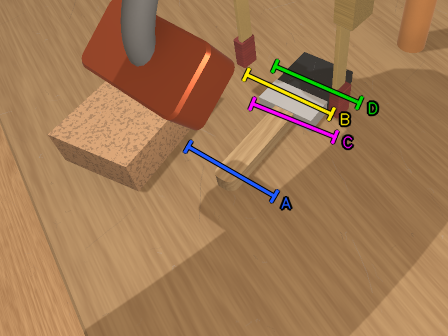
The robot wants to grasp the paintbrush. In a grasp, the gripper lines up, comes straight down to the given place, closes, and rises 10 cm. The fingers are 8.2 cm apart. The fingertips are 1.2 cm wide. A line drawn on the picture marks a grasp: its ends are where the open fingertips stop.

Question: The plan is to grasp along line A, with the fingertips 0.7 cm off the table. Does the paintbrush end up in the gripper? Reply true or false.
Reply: true
